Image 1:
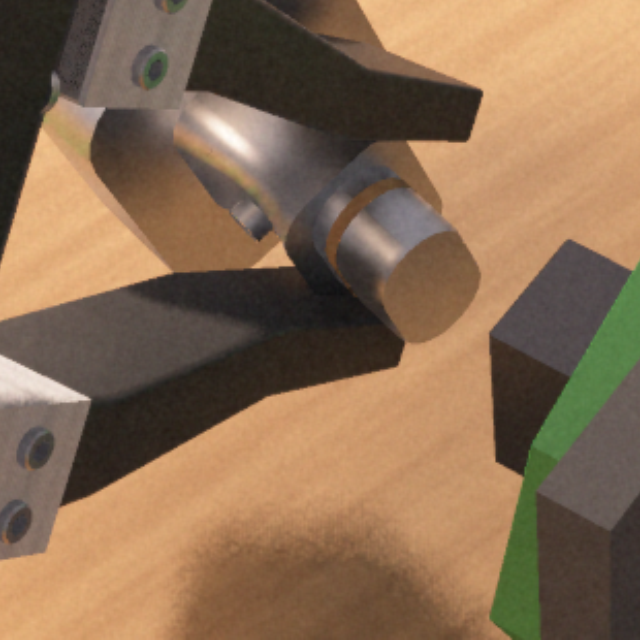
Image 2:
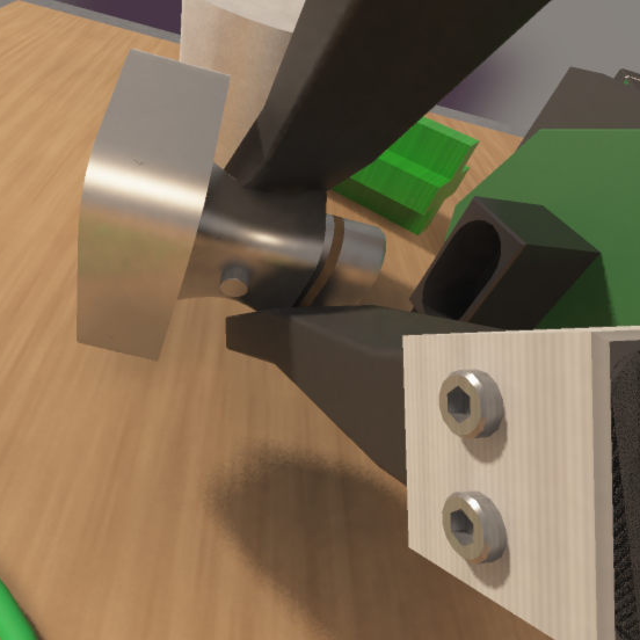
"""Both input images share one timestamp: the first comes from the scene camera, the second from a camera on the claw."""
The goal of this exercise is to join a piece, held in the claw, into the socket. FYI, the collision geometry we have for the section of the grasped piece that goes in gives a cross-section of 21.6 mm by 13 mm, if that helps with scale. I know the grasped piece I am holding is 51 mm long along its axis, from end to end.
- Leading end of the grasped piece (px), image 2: (359,276)
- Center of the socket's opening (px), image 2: (458,275)
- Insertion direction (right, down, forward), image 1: [0.84, 0.40, -0.36]
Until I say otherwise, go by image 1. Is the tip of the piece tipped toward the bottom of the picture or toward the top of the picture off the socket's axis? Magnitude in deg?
Down, 13°
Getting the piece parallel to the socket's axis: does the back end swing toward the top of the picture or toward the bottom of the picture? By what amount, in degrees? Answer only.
Down, 13°
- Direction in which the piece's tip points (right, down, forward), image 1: [0.67, 0.56, -0.48]
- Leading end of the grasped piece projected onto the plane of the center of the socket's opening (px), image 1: (551,350)
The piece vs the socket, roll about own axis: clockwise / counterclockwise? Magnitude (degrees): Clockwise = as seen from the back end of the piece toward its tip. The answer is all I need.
Clockwise, 18°
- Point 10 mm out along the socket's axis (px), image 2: (413,271)
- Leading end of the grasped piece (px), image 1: (432,288)
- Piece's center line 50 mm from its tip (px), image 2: (108,212)
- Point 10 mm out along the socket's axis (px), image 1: (457,312)
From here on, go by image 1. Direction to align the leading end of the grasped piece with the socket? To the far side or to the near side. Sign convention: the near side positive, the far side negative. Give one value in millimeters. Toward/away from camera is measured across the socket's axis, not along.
6.7
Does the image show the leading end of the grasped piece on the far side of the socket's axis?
Yes
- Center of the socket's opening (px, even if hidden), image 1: (529,350)
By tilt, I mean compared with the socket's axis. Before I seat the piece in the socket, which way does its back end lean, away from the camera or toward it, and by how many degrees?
Away from the camera, by 7 degrees.
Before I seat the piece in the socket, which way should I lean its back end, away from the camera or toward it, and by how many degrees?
Toward the camera, by 7 degrees.
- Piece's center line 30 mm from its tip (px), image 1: (275,141)
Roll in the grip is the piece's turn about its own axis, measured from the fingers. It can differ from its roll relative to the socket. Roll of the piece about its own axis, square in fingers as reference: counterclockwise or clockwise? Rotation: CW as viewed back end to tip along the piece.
Counterclockwise
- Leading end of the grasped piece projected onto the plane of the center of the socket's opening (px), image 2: (432,282)
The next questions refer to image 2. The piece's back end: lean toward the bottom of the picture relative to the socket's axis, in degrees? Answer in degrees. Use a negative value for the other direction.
-9
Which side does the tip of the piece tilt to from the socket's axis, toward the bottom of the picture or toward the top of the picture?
Down
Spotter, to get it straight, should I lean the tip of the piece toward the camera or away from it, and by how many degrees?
Away from the camera, 12°
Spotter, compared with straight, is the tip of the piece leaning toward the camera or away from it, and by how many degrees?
Toward the camera, 12°
